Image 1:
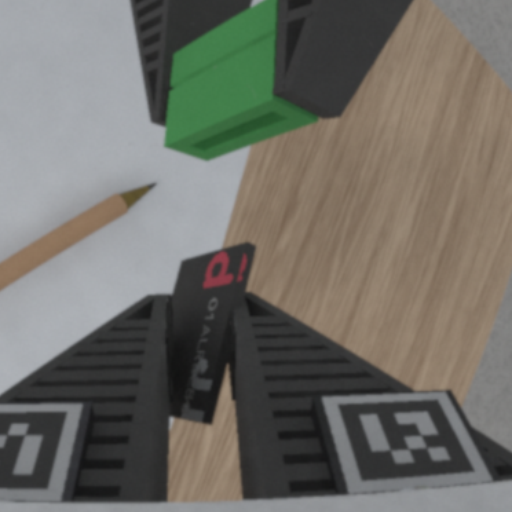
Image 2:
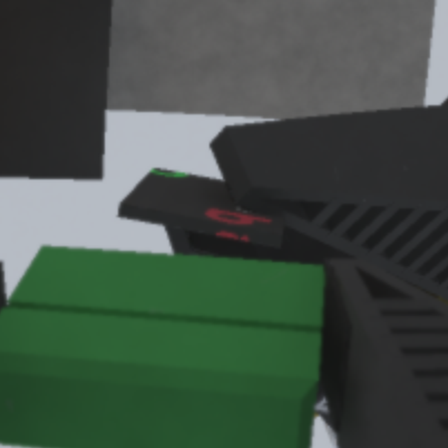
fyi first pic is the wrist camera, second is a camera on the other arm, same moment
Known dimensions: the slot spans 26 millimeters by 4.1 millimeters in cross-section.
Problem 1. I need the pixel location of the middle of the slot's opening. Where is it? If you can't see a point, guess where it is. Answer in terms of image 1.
[235, 134]

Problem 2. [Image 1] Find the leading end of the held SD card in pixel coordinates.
[216, 253]

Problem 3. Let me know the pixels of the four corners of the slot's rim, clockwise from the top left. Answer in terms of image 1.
[188, 147], [273, 112], [288, 120], [204, 152]

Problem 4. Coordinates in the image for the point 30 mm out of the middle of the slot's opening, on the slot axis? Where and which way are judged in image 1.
[225, 280]

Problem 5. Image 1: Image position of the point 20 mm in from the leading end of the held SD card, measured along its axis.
[189, 353]

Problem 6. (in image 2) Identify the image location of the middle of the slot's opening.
[180, 299]

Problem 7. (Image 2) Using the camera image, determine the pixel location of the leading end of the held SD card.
[199, 225]

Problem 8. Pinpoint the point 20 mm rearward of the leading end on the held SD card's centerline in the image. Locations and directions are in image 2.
[213, 198]

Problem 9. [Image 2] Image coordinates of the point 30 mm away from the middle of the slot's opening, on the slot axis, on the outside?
[211, 200]

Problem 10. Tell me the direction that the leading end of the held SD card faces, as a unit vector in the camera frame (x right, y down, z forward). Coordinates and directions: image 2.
[-0.14, 0.35, -0.93]

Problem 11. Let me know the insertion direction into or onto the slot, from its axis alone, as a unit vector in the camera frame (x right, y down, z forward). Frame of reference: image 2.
[-0.16, 0.53, -0.83]

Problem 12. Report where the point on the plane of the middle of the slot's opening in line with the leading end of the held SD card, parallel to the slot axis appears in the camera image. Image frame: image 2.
[171, 311]

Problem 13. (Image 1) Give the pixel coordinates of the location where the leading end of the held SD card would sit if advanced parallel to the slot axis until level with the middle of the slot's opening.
[225, 132]

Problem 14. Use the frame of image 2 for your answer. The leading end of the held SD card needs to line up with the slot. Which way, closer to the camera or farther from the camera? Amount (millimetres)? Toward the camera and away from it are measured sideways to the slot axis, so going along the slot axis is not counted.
2.0 mm closer

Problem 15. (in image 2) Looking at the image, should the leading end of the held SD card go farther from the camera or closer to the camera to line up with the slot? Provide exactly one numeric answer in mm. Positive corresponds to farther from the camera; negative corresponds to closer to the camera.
-2.0

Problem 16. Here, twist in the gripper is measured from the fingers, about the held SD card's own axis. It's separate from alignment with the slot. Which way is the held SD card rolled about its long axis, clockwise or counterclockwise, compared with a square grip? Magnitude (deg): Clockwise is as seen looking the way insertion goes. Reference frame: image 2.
31° clockwise

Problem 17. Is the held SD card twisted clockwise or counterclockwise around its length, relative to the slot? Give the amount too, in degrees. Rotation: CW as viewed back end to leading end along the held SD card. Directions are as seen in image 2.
7° counterclockwise

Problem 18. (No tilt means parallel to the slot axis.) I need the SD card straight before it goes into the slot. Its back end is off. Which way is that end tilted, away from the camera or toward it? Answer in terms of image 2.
Away from the camera.

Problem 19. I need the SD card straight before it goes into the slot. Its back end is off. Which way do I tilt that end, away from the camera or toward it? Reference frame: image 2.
Toward the camera.

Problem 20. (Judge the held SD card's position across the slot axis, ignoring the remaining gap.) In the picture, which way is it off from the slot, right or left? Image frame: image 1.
left

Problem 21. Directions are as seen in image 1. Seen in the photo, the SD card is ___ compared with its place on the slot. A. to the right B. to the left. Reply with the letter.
B
